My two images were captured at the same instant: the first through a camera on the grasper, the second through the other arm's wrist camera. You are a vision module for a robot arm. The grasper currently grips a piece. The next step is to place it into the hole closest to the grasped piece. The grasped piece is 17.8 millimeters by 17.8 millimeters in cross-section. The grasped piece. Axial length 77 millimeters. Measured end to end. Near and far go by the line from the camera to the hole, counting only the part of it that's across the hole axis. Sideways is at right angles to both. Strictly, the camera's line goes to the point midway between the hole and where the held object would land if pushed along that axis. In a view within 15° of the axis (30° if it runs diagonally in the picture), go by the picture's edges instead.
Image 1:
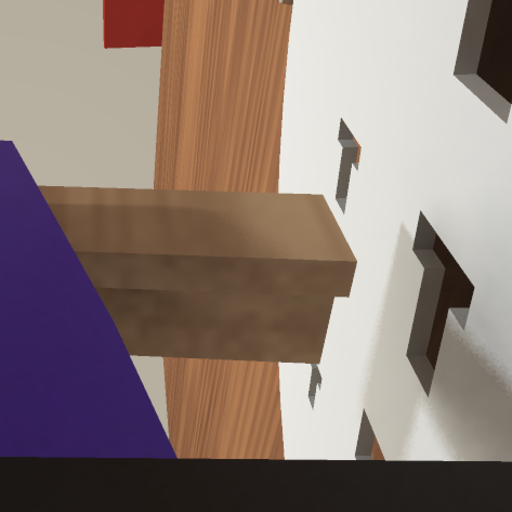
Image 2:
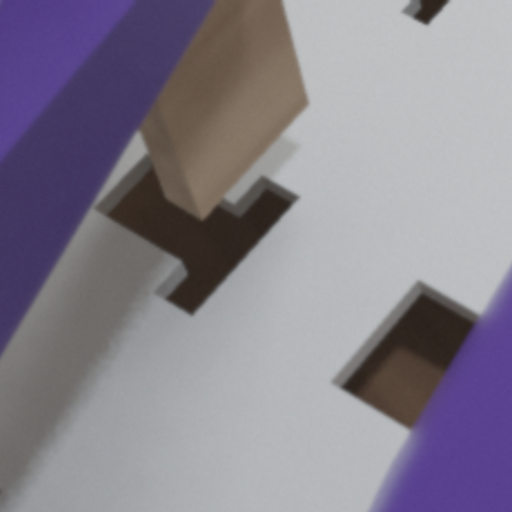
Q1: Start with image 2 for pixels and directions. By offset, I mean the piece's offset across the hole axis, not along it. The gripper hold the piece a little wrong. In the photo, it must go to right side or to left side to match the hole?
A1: Left side
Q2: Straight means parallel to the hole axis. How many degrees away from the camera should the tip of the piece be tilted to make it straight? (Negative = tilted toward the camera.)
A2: -3°
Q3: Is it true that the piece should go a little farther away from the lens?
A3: No
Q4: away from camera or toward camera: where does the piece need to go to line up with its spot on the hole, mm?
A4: toward camera, 2 mm
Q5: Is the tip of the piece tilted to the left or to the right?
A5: The tip is tilted to the left.
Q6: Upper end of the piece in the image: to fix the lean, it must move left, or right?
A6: left
